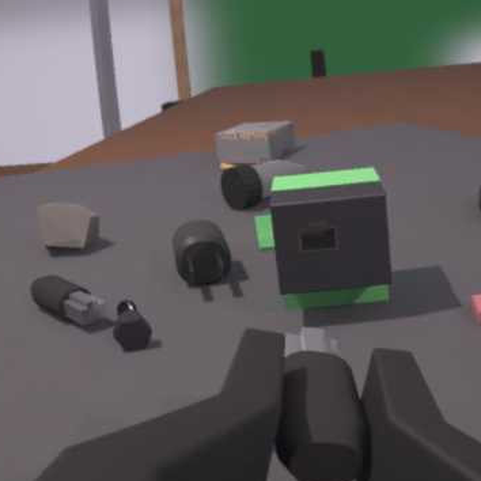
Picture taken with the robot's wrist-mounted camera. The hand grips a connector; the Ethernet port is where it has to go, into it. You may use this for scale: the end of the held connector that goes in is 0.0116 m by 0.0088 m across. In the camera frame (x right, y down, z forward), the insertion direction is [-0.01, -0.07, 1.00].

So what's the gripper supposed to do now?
Swing the connector's back end 3° left, pivoting on its leading end. Roll it 16° counterclockwise, as seen from its back end. Move the connector 4.0 mm right. Then slide it straight in.
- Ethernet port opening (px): [318, 239]
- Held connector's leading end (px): [308, 348]
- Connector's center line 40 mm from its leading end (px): [322, 443]
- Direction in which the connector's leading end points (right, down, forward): [-0.06, -0.05, 1.00]
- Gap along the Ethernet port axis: 83.3 mm
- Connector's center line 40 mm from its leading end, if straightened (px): [310, 448]
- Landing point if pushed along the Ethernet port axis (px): [306, 240]
